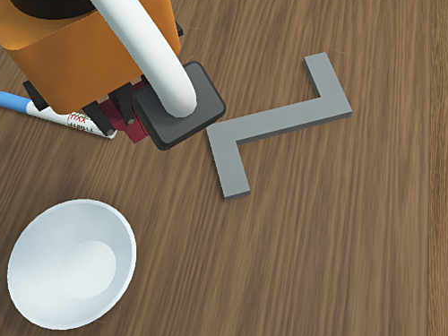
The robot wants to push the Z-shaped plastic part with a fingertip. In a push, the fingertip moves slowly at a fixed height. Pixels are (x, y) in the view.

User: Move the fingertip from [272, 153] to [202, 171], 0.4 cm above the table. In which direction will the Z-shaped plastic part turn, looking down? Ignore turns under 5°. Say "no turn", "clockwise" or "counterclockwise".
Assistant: clockwise
